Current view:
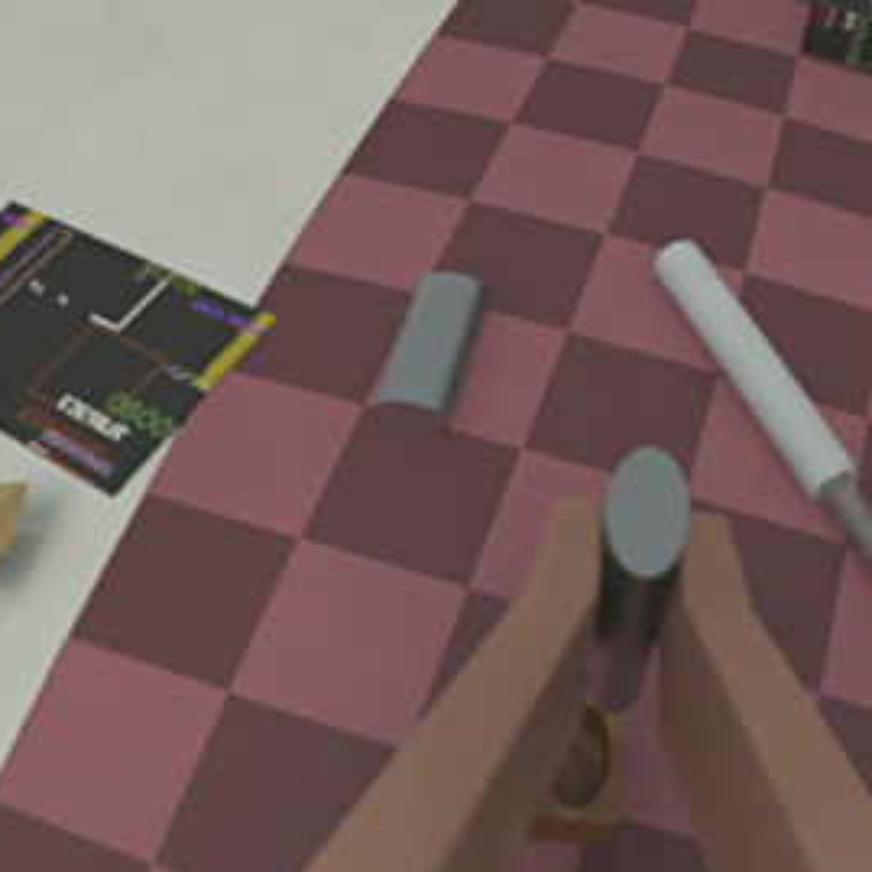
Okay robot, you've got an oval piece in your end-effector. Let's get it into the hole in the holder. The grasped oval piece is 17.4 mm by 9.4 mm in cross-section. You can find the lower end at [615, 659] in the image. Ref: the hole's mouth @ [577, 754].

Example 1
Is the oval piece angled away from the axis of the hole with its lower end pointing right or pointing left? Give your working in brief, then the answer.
Lower end at [615, 659]
30 mm back along its center line: [638, 553]
If it were straight, that would be at [647, 550]
The difference has a component of 7.8 px left
At about 8.33 px/mm, that's 7.8 / 8.33 = 0.9 mm
Its upper end leans asin(0.9 / 30) = 2° that way, so its lower end points right
=> right

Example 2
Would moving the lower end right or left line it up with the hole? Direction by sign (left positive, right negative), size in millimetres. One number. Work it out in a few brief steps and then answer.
Lower end at [615, 659], hole at [577, 754]
Gap along the axis ≈ 37.6 mm
Pushed straight in, it lands at [586, 754]
Its miss has a component of 8.4 px right
Scale that way ≈ 5.77 px/mm
Offset = 8.4 / 5.77 = 1.5 mm
=> 1.5

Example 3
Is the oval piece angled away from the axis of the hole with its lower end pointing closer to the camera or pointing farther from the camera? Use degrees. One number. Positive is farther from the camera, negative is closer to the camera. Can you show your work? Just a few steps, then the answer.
If it were straight, the oval piece would be seen about 27° from end-on
It's seen about 26° from end-on
Its upper end leans 27 - 26 = 1° closer to the camera, so its lower end points farther from the camera
=> 1
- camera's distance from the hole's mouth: 19.6 cm
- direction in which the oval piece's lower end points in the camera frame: [-0.01, 0.45, 0.89]
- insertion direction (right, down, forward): [-0.05, 0.47, 0.88]
